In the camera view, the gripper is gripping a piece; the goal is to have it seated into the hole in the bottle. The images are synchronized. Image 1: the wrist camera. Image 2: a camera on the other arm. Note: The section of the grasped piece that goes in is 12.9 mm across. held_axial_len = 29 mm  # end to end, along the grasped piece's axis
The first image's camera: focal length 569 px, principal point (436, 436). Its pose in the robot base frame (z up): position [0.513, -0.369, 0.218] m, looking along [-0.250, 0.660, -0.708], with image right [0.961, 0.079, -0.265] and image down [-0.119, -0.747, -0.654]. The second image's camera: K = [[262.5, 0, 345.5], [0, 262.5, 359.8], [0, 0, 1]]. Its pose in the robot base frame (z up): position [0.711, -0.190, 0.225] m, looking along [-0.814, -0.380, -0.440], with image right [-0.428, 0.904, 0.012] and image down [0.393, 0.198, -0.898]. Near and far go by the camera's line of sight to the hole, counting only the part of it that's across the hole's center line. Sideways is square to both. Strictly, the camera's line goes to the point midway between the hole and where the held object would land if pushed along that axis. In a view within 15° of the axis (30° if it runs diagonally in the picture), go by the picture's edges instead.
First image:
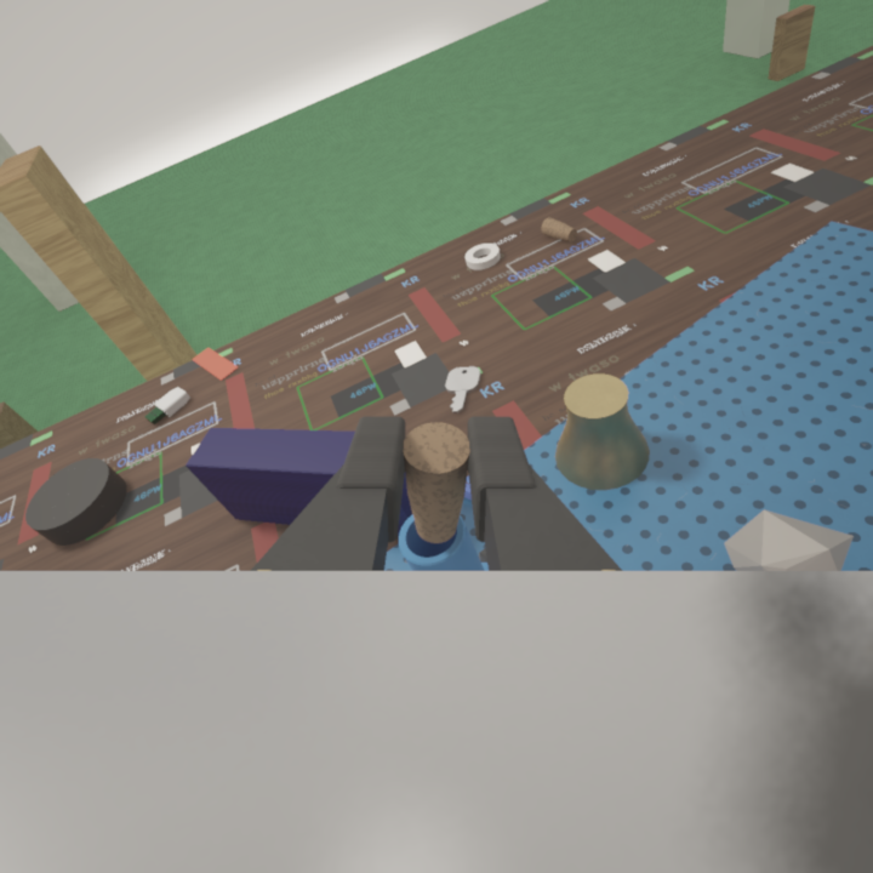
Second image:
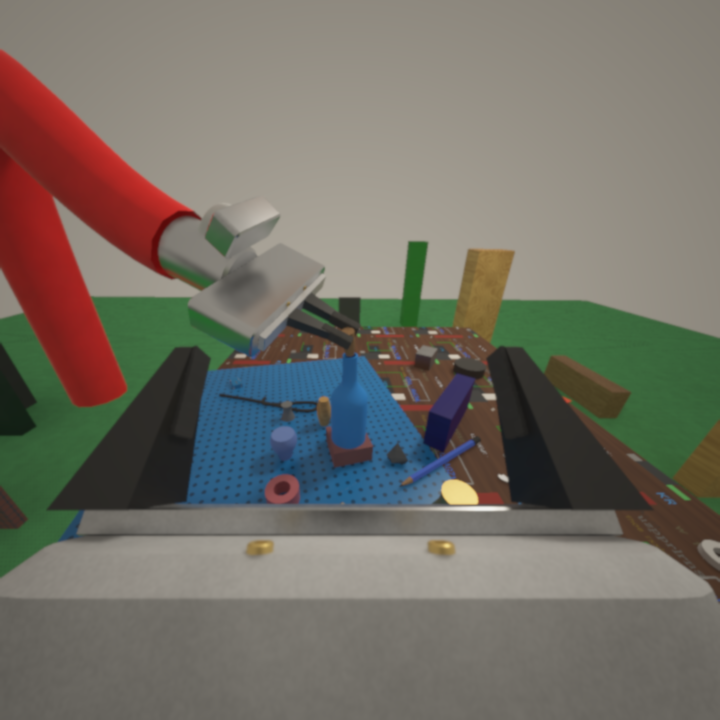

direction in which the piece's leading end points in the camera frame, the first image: [0.00, 0.67, 0.75]
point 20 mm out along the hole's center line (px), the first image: (406, 485)
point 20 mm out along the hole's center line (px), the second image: (350, 337)

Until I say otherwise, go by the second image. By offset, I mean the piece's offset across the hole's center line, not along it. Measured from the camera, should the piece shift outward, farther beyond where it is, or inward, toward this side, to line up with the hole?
Outward

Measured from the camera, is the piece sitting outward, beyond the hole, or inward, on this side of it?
Inward
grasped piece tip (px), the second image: (350, 353)
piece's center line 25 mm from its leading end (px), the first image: (436, 459)
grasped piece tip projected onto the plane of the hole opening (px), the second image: (349, 355)
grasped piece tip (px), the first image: (436, 525)

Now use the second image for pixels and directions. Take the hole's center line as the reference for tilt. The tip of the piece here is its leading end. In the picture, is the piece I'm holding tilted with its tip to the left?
No

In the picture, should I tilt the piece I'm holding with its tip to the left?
Yes
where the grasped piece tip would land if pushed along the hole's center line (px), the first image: (439, 530)
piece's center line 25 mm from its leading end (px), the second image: (347, 334)
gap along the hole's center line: 0.24 cm

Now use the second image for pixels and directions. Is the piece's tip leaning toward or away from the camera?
It's leaning away from the camera.
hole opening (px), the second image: (350, 355)
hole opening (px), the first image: (431, 533)
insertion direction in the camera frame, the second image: [-0.01, 0.90, 0.44]
